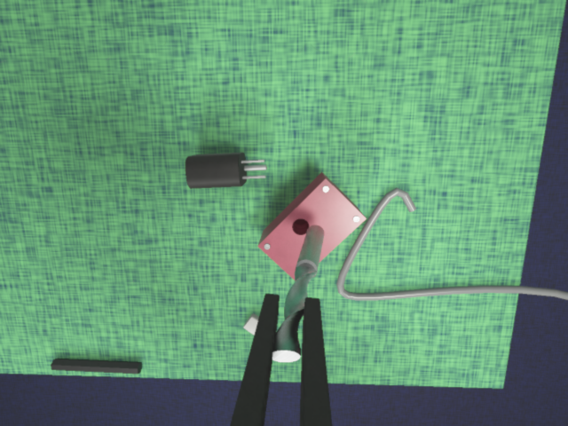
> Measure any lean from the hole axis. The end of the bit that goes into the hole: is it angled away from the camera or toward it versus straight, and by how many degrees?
Toward the camera, 6°
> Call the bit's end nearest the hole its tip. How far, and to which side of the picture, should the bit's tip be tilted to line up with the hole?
9° to the left
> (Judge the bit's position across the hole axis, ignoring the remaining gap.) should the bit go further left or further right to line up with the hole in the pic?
further left
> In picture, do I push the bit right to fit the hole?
No
